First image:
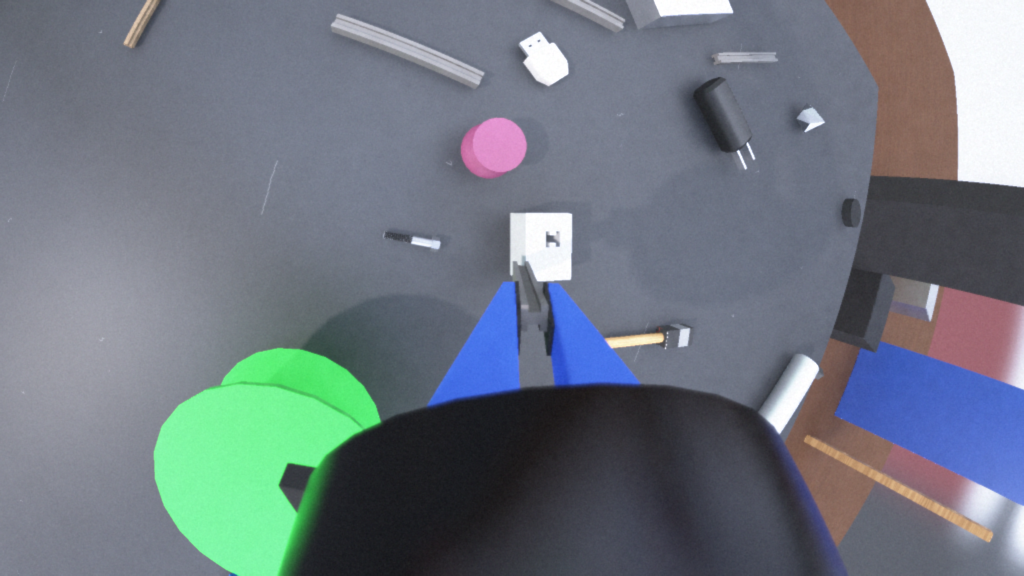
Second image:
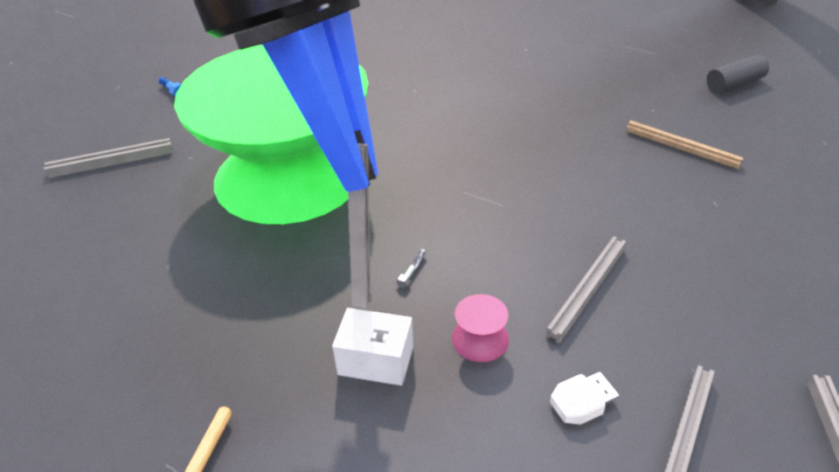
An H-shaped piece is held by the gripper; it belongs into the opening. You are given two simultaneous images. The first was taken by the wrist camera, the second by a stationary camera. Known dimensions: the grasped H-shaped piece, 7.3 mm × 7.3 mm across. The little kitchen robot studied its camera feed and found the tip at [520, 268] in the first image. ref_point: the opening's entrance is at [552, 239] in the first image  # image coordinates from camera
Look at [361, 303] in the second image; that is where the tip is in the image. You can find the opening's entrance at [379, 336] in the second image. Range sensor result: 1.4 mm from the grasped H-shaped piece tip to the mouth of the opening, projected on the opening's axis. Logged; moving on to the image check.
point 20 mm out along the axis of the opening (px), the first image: [572, 242]
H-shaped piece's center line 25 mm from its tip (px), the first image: [523, 279]
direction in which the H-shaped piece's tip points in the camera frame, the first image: [-0.02, -0.22, 0.98]
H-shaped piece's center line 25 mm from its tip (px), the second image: [360, 256]
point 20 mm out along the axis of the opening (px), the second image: [376, 307]
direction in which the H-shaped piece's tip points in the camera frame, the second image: [-0.01, 0.90, 0.43]
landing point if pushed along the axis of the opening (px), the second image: [362, 305]
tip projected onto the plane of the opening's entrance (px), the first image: [519, 268]

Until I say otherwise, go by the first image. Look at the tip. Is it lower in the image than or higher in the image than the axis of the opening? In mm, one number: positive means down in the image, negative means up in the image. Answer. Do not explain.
17.2

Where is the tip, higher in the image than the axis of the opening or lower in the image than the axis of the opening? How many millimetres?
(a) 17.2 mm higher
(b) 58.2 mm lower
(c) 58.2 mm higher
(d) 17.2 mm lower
d

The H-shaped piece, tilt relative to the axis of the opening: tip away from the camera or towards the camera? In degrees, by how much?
away, 16.4 deg

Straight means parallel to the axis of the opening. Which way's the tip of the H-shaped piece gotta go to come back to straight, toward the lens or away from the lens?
Toward

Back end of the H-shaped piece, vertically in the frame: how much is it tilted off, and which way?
6.0°, down

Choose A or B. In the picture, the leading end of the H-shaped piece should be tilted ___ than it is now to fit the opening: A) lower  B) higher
A

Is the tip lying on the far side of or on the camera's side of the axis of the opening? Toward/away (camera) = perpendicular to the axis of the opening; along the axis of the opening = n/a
camera's side

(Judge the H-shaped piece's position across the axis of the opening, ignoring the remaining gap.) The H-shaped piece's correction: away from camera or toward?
Away from the camera.

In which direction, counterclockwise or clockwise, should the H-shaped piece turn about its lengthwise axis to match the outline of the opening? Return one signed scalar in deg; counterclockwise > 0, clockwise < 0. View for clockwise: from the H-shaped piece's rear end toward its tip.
1.8

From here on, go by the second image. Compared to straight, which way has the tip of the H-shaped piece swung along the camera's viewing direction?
Toward the camera

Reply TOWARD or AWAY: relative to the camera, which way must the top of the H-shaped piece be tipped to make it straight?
TOWARD

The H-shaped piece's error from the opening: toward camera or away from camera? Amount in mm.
Away from camera, 20.2 mm.
